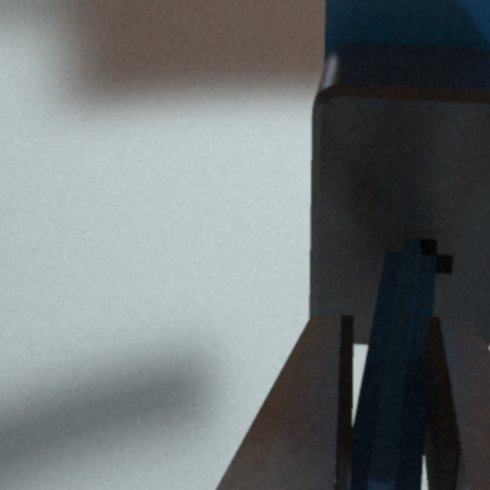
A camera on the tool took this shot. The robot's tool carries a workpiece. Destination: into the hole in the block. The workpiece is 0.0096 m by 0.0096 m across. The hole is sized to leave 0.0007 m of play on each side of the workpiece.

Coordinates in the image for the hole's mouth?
[424, 263]

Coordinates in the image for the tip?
[410, 259]

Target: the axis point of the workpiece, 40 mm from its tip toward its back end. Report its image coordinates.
[388, 435]

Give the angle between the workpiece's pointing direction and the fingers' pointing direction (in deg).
8°

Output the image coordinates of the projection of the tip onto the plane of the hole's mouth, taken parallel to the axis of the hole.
[410, 251]

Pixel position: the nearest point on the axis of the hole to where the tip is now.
[425, 270]

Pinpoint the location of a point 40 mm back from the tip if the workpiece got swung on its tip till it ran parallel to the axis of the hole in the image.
[417, 438]

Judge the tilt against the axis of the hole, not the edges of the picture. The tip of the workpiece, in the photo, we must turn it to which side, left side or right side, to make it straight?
left

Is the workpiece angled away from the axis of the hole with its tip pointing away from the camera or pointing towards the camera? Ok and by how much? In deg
away, 1°

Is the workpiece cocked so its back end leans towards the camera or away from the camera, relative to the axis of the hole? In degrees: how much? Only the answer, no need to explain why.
towards, 1°

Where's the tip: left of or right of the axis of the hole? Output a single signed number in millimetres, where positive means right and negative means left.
-3

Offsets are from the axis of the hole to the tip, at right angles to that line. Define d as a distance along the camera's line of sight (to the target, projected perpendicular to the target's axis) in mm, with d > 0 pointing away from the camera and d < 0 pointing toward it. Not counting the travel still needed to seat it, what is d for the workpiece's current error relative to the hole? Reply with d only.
-3
